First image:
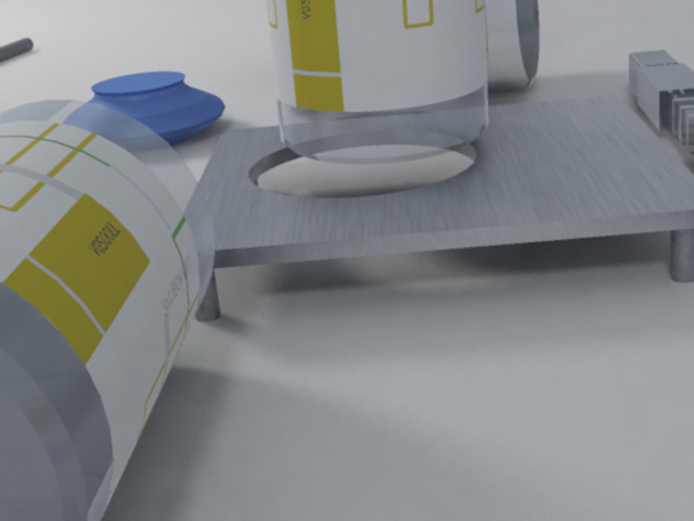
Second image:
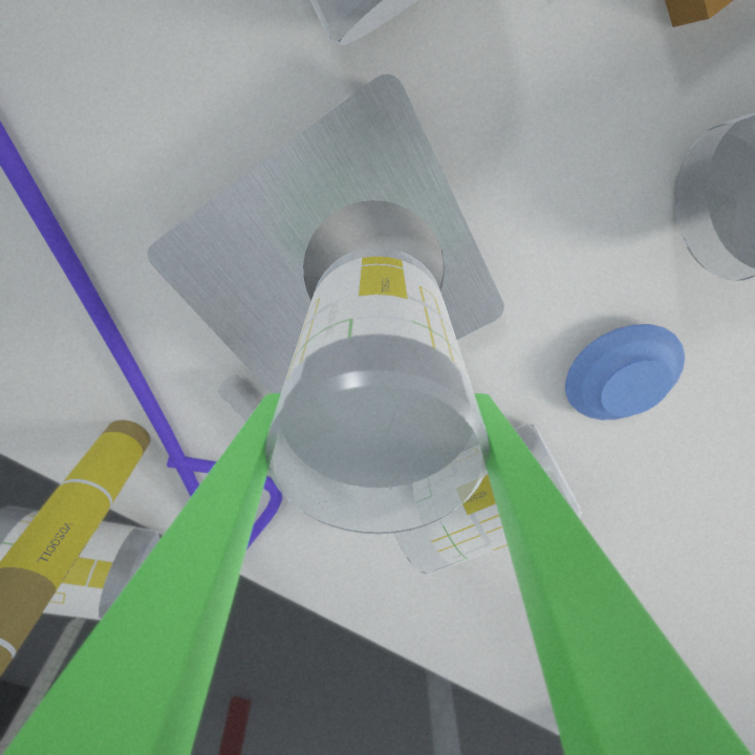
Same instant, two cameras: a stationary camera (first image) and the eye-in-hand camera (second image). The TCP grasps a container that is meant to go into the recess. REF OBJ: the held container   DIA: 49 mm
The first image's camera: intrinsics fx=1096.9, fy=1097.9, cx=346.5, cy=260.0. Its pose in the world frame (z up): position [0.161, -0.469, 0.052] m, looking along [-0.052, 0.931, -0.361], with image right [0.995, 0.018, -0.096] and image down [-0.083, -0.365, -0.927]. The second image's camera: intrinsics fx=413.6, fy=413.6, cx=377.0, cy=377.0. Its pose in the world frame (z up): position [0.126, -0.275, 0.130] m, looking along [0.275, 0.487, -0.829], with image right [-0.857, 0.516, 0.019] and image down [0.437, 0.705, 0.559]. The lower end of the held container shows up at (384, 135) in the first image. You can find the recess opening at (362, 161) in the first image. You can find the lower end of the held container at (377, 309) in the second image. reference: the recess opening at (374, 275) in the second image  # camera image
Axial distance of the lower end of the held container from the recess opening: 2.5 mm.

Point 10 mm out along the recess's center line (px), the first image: (358, 118)
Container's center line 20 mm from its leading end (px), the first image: (378, 51)
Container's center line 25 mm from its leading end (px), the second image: (377, 341)
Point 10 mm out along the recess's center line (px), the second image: (374, 285)
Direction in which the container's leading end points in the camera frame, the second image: [0.00, -0.56, 0.83]
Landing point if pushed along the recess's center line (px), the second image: (377, 307)
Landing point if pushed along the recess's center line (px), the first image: (385, 145)

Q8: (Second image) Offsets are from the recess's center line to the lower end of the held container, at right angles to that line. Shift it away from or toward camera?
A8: Toward

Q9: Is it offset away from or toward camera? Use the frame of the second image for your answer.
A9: Away

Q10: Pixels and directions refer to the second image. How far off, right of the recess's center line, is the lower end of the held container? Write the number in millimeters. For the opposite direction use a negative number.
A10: +0.7

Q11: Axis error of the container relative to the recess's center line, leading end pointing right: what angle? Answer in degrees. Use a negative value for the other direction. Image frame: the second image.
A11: +1

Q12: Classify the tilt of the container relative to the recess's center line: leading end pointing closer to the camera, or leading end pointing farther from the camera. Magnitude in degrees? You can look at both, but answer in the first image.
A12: 1° farther
